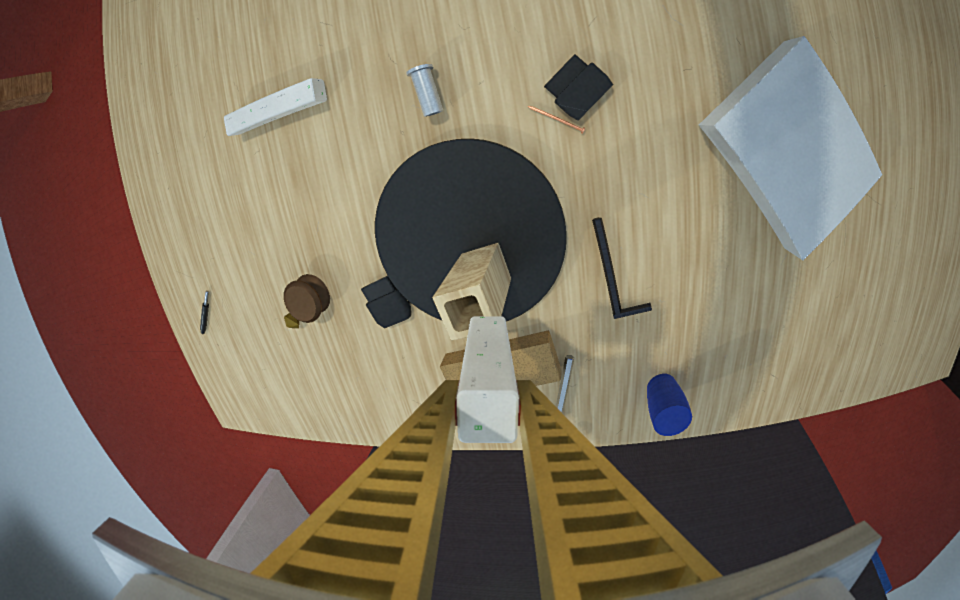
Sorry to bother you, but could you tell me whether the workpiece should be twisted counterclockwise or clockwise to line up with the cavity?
Counterclockwise
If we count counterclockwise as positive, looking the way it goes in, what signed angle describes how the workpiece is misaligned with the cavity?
-19°
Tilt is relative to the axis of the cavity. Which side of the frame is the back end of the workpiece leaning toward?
Right
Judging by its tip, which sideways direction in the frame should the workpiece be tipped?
Right
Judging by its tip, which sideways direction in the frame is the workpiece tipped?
Left
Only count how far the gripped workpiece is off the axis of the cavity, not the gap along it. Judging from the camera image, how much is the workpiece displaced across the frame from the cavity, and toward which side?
14 mm toward the right
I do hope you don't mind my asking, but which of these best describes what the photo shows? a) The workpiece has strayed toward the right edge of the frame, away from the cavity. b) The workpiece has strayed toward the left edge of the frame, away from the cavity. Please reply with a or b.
a
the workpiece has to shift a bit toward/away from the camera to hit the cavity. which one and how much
toward, 1 mm
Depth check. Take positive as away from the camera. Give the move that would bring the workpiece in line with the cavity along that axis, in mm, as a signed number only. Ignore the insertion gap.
-1
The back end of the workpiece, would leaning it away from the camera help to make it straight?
Yes
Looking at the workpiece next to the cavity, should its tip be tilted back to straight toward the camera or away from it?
Its tip should be tilted back toward the camera.
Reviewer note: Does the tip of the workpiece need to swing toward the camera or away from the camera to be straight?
The tip needs to swing 16° toward the camera.
